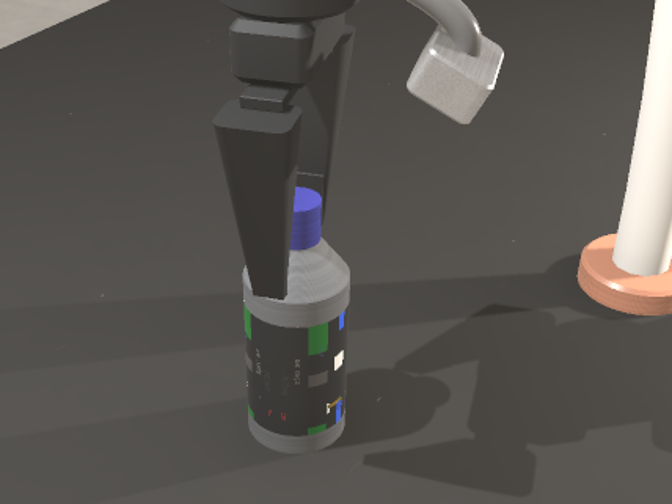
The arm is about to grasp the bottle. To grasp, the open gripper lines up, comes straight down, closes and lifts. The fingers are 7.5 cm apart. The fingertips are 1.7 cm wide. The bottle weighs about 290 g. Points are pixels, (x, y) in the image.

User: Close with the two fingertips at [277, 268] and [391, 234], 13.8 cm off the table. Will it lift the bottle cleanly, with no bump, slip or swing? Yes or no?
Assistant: No
